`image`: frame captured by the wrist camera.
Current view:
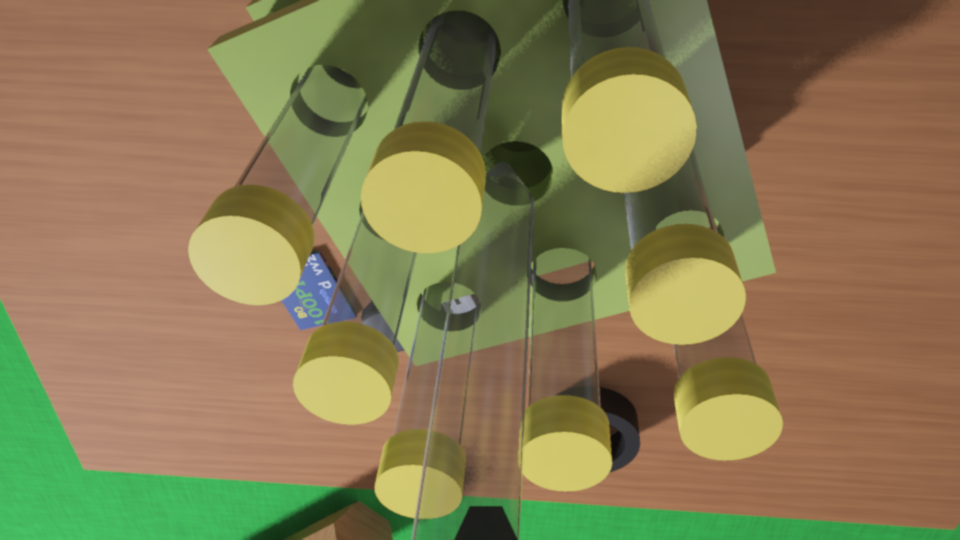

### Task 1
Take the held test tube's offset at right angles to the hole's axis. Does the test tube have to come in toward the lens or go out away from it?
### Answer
out

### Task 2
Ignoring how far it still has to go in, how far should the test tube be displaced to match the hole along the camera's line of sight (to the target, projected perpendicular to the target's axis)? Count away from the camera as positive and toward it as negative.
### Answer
+2.0 mm

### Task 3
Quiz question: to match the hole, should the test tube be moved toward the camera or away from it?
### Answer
Away from it

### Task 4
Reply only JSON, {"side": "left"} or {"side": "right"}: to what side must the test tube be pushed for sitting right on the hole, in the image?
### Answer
{"side": "right"}

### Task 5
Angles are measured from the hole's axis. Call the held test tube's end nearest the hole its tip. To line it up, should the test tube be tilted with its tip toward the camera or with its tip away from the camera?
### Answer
Tilt it 4° with its tip away from the camera.
